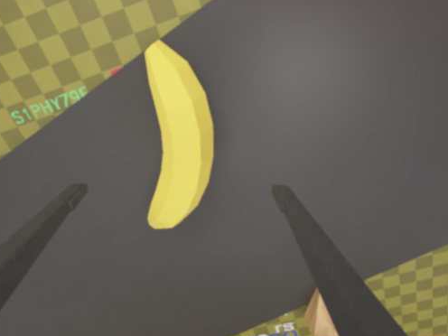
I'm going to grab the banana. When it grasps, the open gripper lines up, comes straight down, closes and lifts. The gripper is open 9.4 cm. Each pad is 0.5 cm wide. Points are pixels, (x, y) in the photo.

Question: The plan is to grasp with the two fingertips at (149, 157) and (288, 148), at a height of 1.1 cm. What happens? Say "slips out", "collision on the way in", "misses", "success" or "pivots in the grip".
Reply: success
